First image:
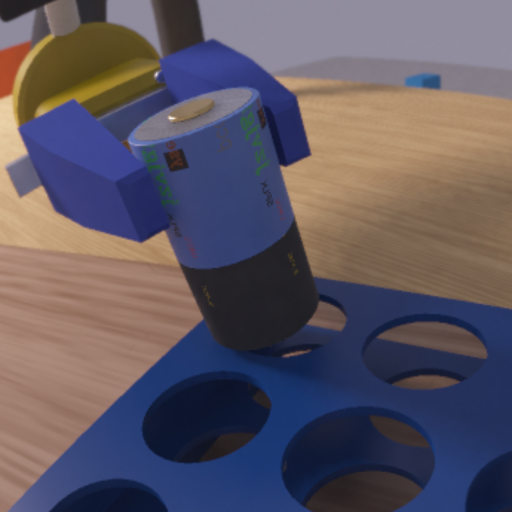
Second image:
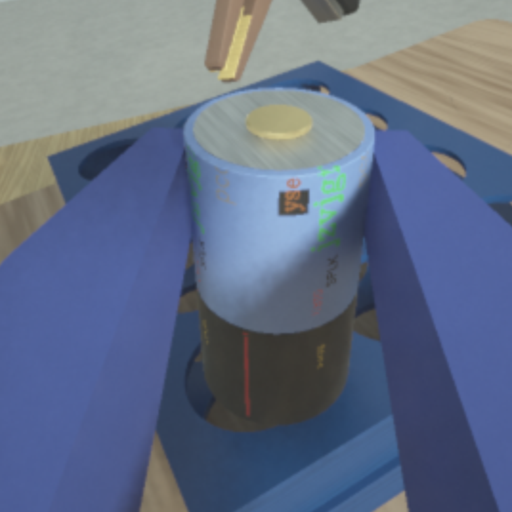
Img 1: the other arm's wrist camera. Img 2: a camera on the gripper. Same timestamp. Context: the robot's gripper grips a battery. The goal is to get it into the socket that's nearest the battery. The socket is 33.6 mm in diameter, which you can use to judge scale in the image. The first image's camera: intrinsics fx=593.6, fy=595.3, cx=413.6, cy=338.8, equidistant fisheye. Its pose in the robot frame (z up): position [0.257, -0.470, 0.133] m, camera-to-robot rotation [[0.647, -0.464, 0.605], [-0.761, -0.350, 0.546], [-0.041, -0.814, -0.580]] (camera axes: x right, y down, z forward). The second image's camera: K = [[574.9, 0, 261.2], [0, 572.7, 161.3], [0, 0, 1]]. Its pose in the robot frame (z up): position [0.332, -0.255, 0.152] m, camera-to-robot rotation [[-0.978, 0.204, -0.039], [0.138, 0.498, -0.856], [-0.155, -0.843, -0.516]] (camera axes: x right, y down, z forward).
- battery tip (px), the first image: (264, 311)
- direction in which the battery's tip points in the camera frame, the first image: [0.15, 0.74, 0.66]
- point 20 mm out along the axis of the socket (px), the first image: (278, 261)
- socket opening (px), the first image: (289, 322)
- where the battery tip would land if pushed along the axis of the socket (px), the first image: (267, 326)
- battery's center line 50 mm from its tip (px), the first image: (206, 153)
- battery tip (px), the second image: (275, 361)
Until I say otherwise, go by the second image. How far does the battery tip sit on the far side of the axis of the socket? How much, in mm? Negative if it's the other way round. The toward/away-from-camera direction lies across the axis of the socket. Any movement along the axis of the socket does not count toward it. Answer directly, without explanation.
-4
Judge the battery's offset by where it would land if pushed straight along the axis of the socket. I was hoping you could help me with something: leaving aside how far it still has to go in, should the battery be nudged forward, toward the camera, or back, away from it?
back
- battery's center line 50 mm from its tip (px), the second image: (278, 177)
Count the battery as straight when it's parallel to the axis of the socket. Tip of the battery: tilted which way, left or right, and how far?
9° to the left
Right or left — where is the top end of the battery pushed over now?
It is pushed over to the right.
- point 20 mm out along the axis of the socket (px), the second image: (238, 307)
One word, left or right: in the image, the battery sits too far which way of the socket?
right
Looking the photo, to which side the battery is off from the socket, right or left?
Right
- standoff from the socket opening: 5 mm
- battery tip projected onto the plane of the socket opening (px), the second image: (278, 375)
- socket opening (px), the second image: (253, 367)
